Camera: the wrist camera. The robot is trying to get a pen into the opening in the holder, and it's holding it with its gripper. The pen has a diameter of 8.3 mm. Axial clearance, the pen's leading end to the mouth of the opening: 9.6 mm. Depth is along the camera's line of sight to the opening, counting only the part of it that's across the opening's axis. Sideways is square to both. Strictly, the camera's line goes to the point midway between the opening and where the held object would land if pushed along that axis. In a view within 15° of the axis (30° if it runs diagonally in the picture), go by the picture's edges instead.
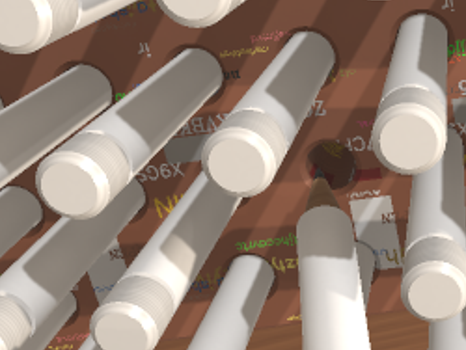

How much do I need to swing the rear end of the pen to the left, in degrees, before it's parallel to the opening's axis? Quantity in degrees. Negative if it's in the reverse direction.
14

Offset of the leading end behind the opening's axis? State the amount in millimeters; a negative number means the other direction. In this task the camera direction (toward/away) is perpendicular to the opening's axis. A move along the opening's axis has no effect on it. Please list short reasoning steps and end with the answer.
Leading end at (318, 170), opening at (330, 167)
Gap along the axis ≈ 9.6 mm
Pushed straight in, it lands at (326, 151)
Its miss has a component of 13.6 px toward the viewer
Scale that way ≈ 5.33 px/mm
Offset = 13.6 / 5.33 = 2.6 mm
Final answer: -2.6

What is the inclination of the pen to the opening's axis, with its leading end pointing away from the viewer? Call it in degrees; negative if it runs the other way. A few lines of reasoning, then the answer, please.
Leading end at (318, 170)
30 mm back along its center line: (330, 286)
If it were straight, that would be at (287, 248)
The difference has a component of 24.8 px away from the viewer
At about 6.57 px/mm, that's 24.8 / 6.57 = 3.8 mm
Its rear end leans asin(3.8 / 30) = 7° that way, so its leading end points toward the viewer
Final answer: -7
